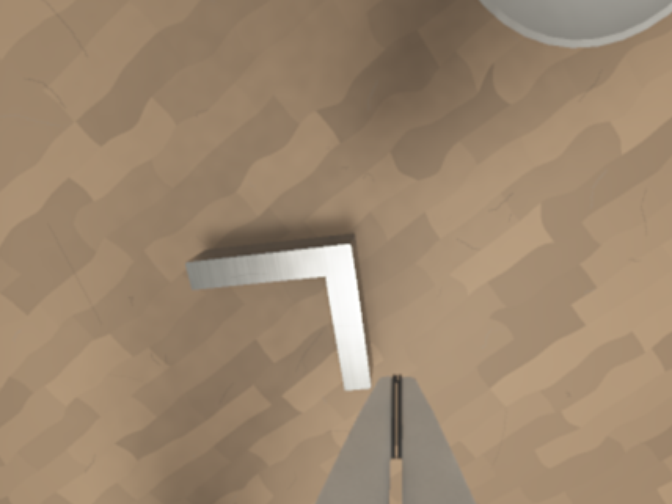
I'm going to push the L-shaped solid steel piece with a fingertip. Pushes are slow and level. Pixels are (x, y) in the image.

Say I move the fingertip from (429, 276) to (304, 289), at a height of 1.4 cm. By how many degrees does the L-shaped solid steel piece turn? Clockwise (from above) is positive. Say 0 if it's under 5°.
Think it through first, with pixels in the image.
In the image, it goes mostly left.
The center of mass is at (310, 289).
The push's line passes through the center of mass.
Pushing left, through the center of mass, slides it with almost no turn.
Answer: 0
